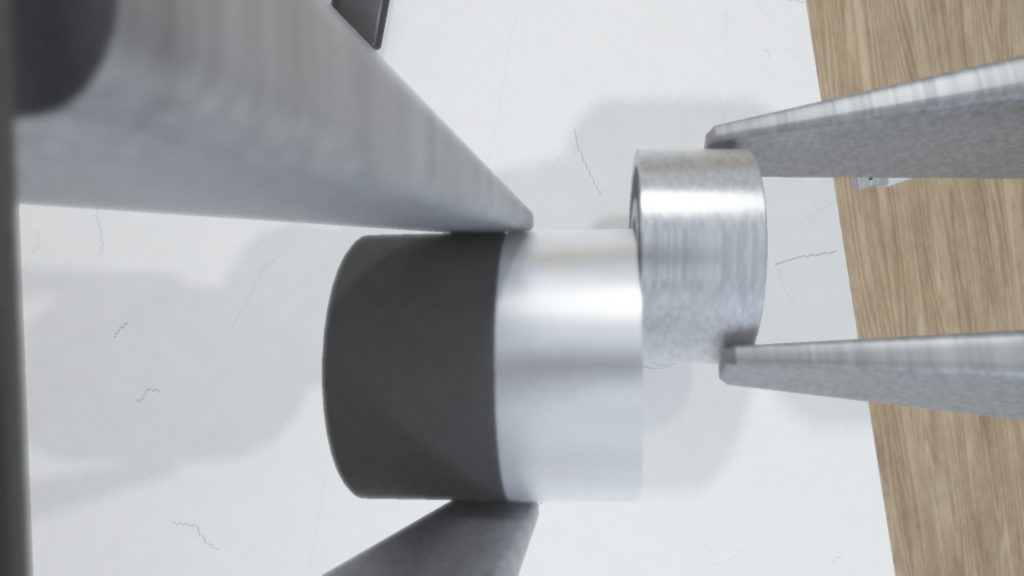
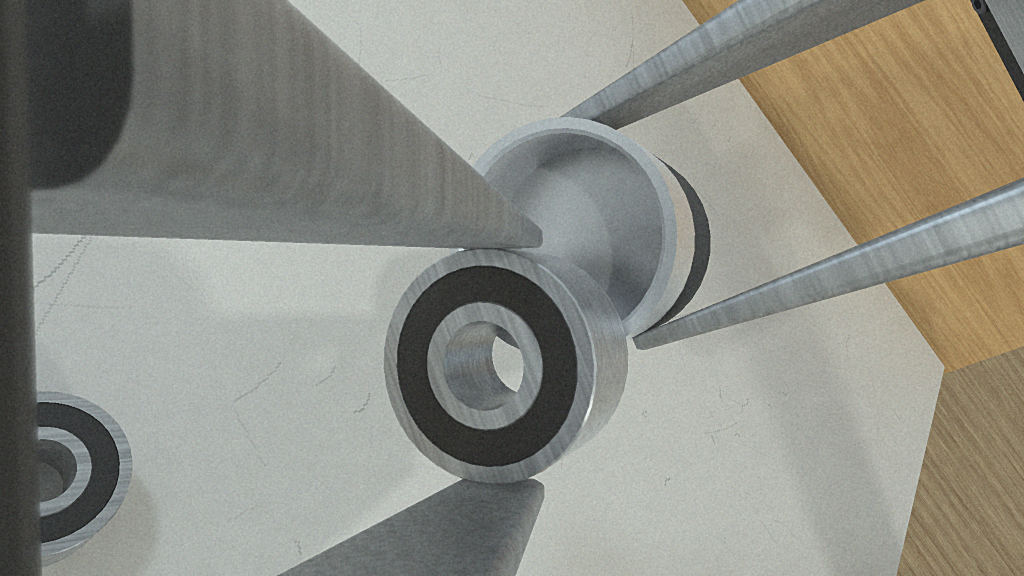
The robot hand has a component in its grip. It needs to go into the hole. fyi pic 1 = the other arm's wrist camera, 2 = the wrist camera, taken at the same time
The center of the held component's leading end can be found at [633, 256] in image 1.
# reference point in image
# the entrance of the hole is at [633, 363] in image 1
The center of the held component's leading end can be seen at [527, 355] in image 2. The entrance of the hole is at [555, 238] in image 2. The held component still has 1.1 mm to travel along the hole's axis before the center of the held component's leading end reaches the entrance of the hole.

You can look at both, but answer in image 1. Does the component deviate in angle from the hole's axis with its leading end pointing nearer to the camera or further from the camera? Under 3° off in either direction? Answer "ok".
ok
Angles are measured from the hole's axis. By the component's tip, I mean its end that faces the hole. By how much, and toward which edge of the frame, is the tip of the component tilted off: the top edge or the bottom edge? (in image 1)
2° toward the top edge
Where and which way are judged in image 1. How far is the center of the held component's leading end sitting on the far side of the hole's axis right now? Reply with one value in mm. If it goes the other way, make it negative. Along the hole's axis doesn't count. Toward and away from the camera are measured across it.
12.6
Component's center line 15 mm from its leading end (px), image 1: [717, 257]
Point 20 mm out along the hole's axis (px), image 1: [758, 362]
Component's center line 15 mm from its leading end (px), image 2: [492, 363]
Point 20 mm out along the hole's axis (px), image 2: [514, 234]
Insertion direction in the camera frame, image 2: [0.39, -0.03, 0.92]
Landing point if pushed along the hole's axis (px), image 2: [529, 354]
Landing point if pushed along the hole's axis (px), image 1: [627, 256]
